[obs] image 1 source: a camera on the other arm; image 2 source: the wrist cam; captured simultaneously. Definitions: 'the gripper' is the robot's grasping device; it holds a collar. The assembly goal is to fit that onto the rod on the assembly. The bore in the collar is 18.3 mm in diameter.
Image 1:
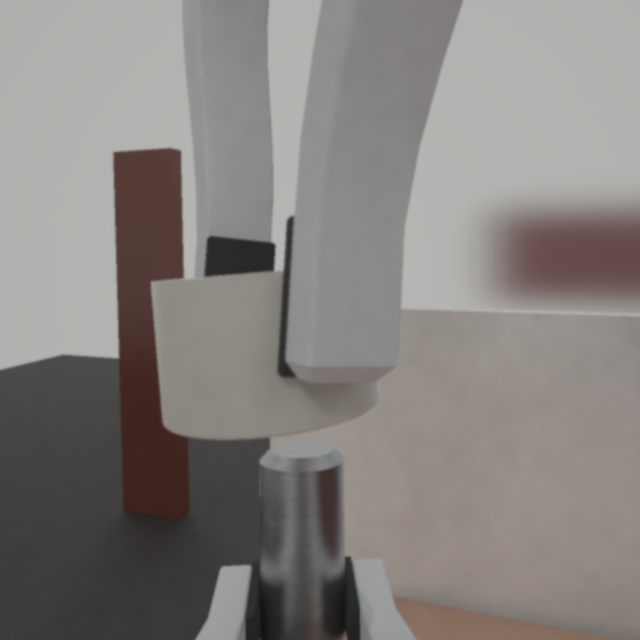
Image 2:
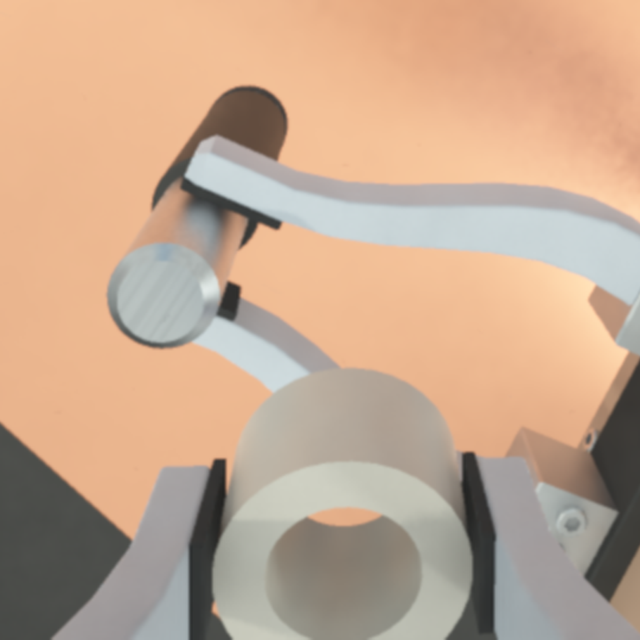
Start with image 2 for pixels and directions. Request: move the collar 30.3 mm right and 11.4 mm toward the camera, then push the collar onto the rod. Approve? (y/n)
No. That move goes the wrong way. Swing the collar's rear end 4.7° toward the camera, pivoting on its leading end. Move the collar 30.3 mm left and 11.4 mm toward the camera. Then guide it straight on.
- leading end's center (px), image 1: (273, 407)
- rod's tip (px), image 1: (302, 448)
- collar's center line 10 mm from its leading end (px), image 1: (268, 337)
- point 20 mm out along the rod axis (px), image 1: (301, 345)
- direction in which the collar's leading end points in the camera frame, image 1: [0.08, 1.00, 0.01]
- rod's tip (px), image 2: (160, 301)
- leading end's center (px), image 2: (346, 466)
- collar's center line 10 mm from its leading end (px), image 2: (345, 519)
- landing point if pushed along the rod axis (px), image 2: (347, 410)
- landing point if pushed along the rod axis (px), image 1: (274, 511)
